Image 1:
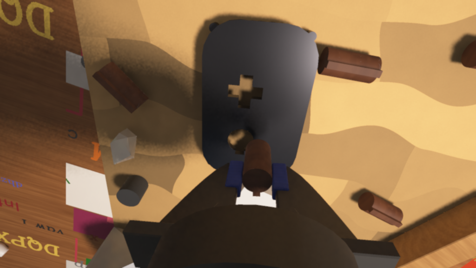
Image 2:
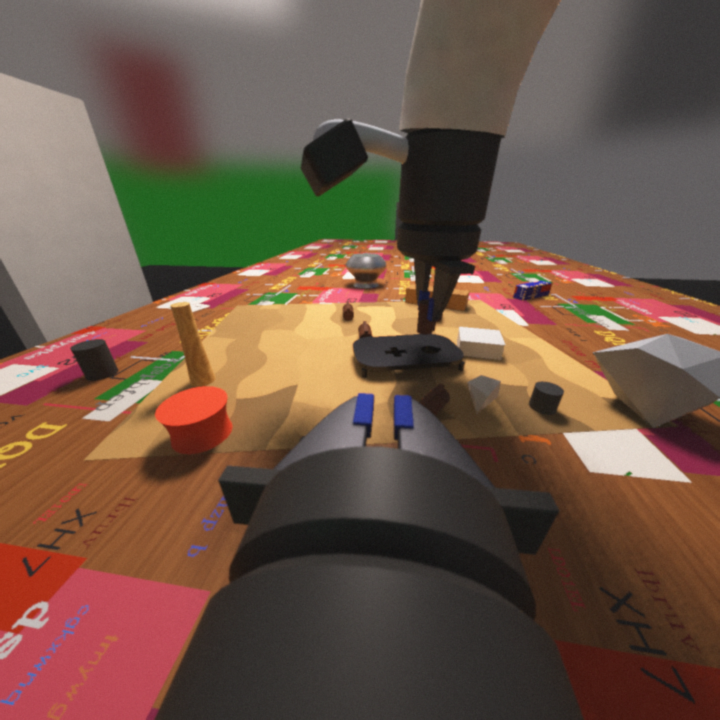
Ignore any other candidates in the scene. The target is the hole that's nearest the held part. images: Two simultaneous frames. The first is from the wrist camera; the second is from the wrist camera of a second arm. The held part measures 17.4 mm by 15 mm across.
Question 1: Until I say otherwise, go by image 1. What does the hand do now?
Twist the held part 4° clockwise, as seen from its tail end. Move the held part 0.011 m left and 0.003 m away from the camera. Then guide it straight in.
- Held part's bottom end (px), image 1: [258, 150]
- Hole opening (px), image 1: [240, 140]
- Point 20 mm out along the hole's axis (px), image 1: [238, 158]
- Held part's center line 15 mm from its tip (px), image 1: [257, 164]
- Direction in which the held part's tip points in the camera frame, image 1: [0.09, -0.46, 0.88]
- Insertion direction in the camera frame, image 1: [0.06, -0.49, 0.87]
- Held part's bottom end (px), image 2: [424, 331]
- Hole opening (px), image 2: [430, 349]
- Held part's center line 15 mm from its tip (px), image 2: [426, 316]
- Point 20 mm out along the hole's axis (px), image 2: [432, 329]
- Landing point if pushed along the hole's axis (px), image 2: [423, 344]
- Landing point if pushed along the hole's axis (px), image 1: [257, 138]
